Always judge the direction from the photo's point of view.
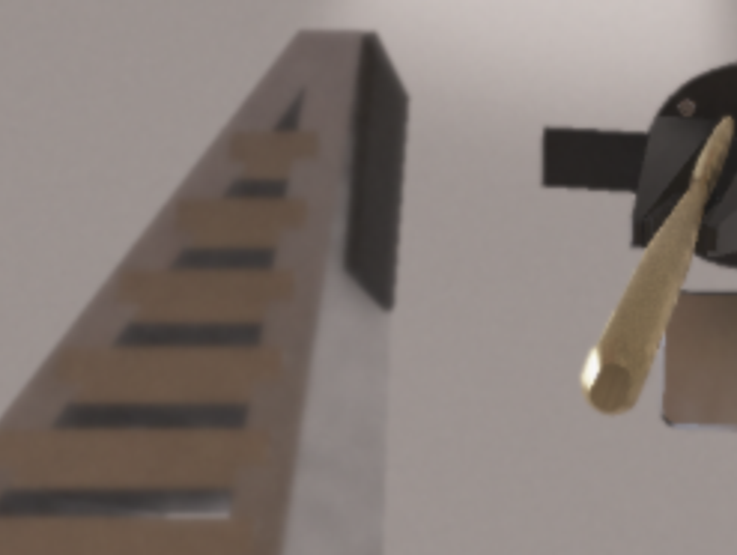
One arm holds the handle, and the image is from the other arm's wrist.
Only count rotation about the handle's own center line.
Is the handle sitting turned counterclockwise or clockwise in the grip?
Clockwise
